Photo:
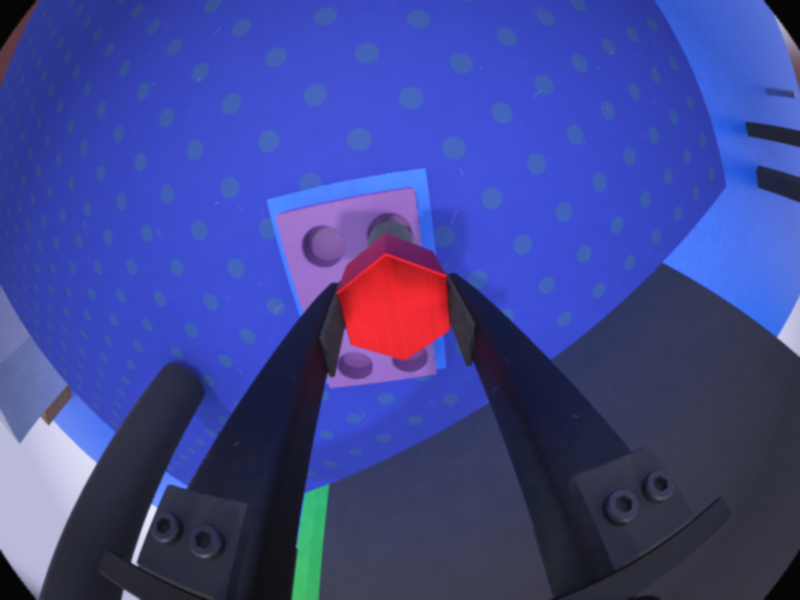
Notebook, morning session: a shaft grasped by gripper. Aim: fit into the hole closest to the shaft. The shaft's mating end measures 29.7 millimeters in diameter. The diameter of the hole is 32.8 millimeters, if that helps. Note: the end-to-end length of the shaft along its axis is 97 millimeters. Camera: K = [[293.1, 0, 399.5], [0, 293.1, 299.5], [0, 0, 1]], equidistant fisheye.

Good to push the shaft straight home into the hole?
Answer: Yes. It's lined up and straight, so guide it straight in.
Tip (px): (390, 243)
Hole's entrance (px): (389, 235)
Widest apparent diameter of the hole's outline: 44 px
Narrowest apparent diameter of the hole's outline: 42 px
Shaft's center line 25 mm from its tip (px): (391, 254)
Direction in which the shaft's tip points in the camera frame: [-0.05, -0.44, 0.90]

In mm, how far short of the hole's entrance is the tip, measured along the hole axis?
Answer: Hard to tell from nearly end-on: probably 3 to 26 mm. A side view would help.
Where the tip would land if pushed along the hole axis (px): (389, 235)
